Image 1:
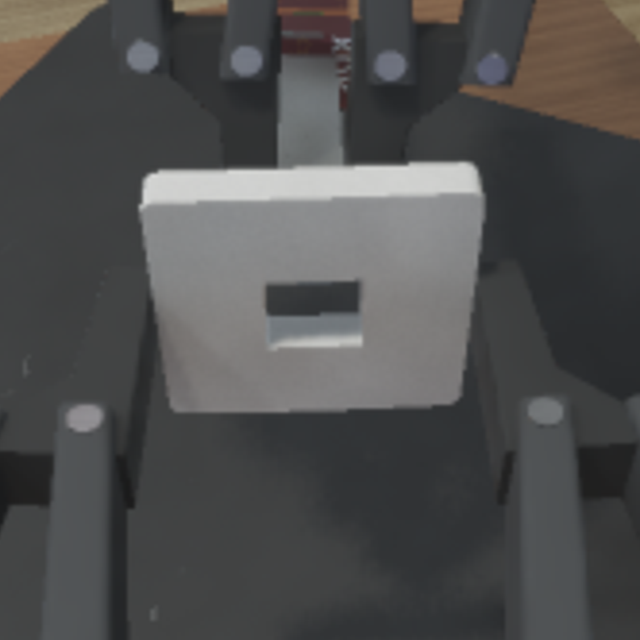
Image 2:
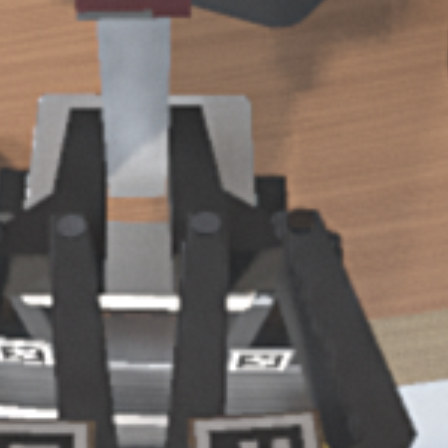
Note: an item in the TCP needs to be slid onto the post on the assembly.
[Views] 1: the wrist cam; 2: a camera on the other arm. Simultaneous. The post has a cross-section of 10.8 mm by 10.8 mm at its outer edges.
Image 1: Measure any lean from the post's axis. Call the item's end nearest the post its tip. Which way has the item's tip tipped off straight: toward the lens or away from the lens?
Toward the lens, by 5°.
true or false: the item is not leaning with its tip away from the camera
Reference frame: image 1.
true
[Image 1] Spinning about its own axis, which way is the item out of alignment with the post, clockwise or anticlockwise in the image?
It's out anticlockwise.
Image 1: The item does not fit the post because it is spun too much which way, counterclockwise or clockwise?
counterclockwise
